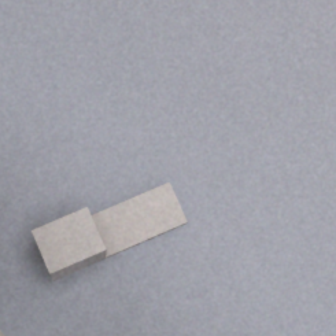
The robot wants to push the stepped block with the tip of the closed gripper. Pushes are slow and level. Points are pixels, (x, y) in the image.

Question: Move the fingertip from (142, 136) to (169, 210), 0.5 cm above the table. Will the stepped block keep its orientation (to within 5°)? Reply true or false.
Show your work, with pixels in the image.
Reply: In the image, it goes mostly down.
The center of mass is at (85, 239).
The push's line passes right of the center of mass.
Pushing down, right of the center of mass, turns it clockwise.
Answer: false
